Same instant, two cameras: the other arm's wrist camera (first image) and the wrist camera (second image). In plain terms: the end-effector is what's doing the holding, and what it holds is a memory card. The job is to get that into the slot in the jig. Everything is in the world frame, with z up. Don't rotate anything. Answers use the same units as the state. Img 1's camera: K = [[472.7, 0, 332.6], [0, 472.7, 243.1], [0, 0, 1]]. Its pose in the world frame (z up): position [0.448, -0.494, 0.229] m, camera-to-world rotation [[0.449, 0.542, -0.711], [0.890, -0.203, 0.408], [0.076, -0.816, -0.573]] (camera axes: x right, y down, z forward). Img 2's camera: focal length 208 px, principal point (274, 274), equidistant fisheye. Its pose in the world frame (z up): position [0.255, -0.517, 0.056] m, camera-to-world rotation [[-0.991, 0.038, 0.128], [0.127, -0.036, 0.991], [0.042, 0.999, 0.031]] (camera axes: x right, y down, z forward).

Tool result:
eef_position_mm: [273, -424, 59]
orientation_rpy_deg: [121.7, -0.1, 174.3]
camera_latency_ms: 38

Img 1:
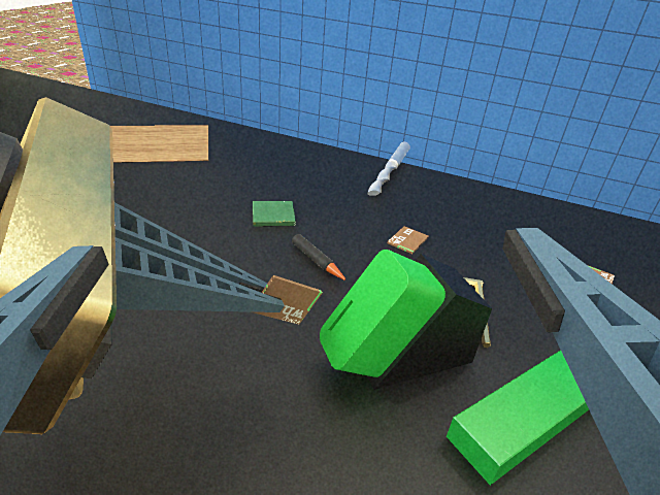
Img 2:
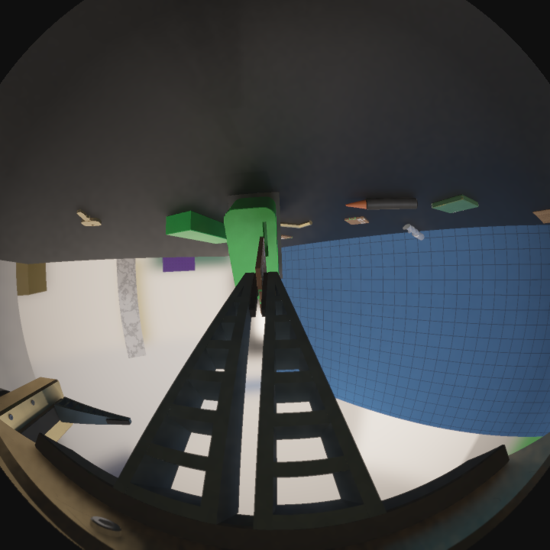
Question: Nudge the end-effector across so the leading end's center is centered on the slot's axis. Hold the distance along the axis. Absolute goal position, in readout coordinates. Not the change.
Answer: [273, -424, 59]

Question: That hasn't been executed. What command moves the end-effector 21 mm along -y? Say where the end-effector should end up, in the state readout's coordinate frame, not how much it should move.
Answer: [273, -445, 59]
